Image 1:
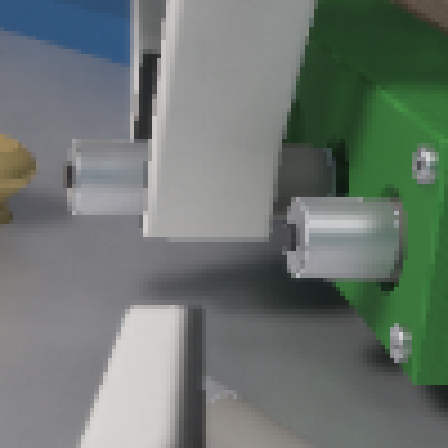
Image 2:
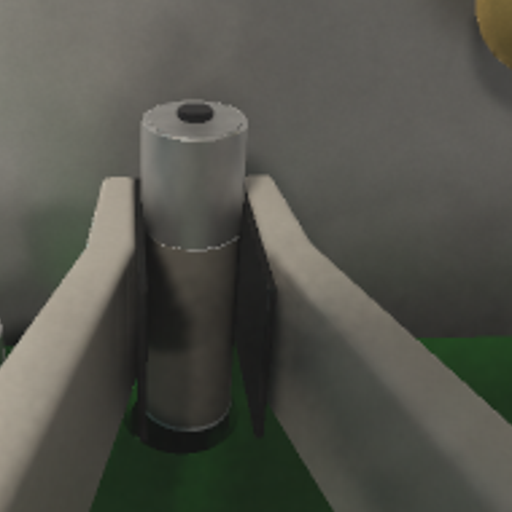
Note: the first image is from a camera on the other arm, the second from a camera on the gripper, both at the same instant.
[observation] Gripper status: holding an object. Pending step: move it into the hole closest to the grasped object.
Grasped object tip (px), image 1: (325, 183)
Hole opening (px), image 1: (334, 183)
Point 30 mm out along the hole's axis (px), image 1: (184, 178)
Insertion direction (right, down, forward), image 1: [0.96, 0.00, 0.27]
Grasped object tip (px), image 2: (185, 402)
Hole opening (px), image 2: (179, 411)
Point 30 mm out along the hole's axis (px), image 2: (184, 255)
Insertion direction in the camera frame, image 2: [0.00, 0.89, 0.46]
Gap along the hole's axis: 1.5 mm
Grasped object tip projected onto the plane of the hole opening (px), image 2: (185, 409)
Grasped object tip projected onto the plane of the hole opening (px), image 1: (332, 183)
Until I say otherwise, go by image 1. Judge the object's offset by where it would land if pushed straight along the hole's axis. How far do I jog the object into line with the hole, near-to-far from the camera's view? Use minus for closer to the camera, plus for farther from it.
-1.1 mm
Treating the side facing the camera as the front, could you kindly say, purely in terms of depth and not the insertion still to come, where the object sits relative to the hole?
Behind it
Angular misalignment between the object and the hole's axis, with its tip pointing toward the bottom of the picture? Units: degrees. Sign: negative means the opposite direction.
0
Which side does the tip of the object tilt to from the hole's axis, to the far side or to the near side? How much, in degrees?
0°
